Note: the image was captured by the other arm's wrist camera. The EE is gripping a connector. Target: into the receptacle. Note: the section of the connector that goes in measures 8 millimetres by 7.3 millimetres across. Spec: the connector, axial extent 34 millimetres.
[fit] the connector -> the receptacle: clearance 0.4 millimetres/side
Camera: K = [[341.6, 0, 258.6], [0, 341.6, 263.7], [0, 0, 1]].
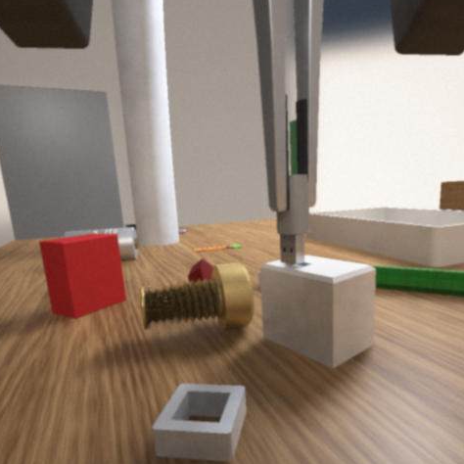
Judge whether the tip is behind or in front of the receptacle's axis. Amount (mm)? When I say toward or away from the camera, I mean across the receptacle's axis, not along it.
In front, 2.3 mm
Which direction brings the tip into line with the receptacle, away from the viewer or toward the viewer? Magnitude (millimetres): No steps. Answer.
Away, 2.3 mm
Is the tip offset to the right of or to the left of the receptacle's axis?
Left
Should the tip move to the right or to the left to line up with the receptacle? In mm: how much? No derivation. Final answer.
Right, 2.1 mm
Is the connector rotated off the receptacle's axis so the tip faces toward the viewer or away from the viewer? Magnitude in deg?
Toward, 1 degree
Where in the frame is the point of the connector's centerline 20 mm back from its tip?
[292, 213]
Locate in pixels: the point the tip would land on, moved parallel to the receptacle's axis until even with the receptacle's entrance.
[294, 265]
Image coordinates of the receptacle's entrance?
[299, 264]
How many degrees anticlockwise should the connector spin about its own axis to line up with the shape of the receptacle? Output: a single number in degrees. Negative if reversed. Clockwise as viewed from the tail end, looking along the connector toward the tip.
-6
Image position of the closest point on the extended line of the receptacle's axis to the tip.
[299, 261]
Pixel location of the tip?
[293, 262]
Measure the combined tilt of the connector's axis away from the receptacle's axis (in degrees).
1 degree
